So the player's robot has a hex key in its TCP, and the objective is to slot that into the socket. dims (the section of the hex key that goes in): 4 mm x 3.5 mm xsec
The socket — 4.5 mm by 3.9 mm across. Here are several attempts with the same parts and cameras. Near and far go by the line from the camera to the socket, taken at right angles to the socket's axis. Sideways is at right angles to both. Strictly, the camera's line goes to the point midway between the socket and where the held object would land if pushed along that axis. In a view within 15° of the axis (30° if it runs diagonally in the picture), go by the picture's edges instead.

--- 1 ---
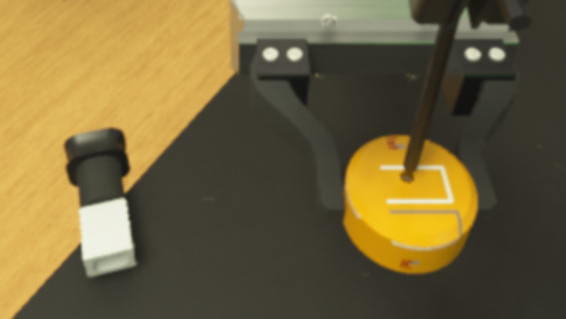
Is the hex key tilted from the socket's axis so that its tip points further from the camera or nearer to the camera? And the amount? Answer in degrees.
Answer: 0.0 degrees

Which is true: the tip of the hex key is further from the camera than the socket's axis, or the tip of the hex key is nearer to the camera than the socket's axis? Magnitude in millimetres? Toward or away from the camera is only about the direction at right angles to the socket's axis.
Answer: 0.0 mm

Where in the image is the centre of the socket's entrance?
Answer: (407, 177)

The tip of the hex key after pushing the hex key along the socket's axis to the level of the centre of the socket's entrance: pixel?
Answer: (407, 177)

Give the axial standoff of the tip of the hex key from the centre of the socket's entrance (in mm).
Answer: 4.3 mm

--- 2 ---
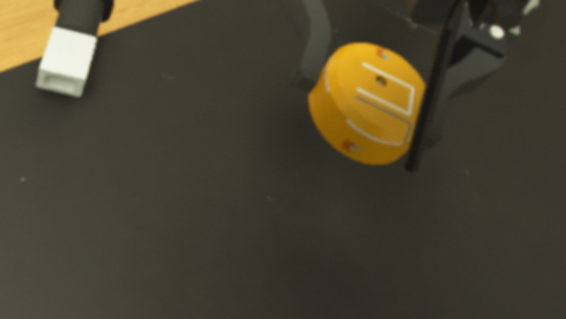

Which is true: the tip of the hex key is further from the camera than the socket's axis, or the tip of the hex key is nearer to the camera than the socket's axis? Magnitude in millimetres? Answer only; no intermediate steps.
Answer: nearer, 20.8 mm

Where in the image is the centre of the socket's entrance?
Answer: (381, 80)

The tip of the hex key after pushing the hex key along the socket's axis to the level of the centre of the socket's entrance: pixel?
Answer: (405, 172)

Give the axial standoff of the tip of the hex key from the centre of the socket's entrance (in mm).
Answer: 2.9 mm

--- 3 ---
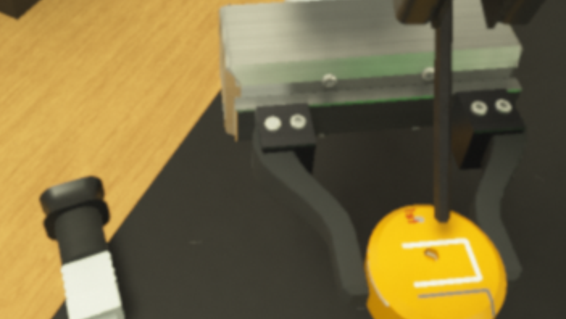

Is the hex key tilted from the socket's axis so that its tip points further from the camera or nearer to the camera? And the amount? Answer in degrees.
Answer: nearer, 11.1 degrees

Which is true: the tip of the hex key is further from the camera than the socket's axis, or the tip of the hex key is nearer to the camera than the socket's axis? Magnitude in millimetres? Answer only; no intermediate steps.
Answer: further, 1.0 mm

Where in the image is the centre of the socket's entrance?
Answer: (431, 254)

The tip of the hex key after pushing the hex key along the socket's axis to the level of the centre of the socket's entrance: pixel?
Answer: (430, 250)

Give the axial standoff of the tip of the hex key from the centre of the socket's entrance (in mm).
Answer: 15.8 mm

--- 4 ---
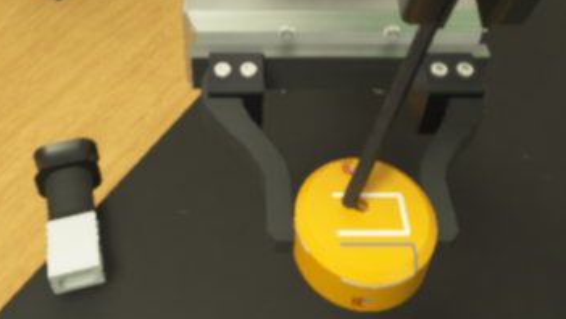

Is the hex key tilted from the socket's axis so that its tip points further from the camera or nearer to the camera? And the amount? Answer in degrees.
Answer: nearer, 17.0 degrees

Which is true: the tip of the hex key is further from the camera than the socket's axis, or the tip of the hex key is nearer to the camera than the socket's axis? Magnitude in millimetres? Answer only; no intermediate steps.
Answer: nearer, 1.1 mm

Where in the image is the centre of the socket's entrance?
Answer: (361, 205)

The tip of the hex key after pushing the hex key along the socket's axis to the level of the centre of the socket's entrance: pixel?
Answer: (347, 206)

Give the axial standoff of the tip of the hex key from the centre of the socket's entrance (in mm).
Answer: 0.7 mm

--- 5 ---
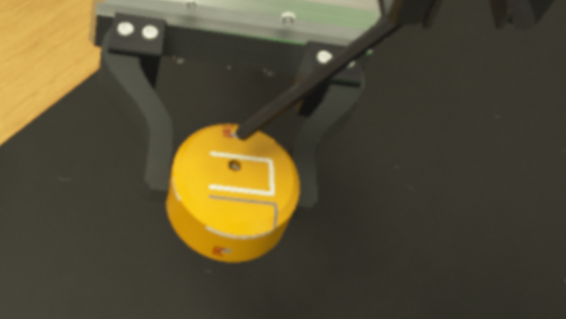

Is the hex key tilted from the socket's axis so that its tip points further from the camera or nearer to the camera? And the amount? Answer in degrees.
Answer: nearer, 8.3 degrees

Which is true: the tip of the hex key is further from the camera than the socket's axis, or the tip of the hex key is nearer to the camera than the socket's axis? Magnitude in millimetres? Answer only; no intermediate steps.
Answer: nearer, 2.6 mm

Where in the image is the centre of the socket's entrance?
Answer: (234, 165)

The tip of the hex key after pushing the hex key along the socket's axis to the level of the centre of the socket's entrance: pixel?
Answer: (228, 171)

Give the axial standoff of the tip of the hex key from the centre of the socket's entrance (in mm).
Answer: 16.4 mm

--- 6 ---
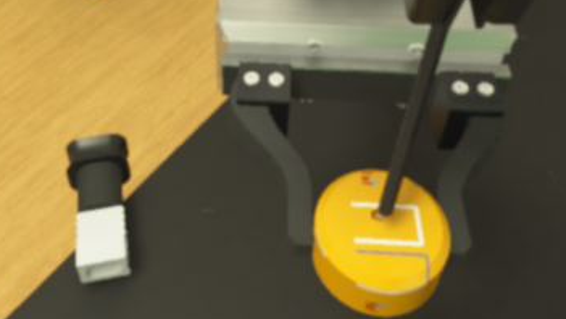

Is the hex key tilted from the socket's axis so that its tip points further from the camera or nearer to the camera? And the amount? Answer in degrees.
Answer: nearer, 15.9 degrees

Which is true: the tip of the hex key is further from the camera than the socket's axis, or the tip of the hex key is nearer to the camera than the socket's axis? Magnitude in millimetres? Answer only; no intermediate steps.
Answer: nearer, 4.6 mm

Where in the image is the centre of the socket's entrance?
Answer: (378, 215)

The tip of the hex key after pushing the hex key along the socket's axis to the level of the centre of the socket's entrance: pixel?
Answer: (379, 231)

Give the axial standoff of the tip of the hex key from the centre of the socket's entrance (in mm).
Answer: 9.5 mm
